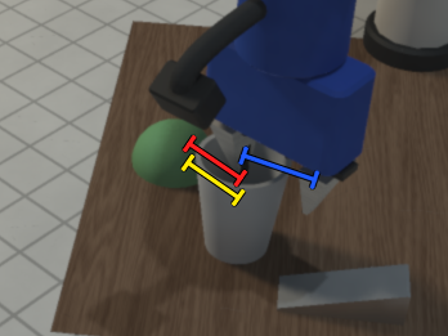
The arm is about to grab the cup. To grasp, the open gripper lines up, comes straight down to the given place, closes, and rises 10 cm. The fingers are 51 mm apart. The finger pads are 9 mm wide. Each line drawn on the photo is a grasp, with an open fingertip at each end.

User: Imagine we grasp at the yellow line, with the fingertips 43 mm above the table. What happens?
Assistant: It's held firmly, and lifts cleanly.
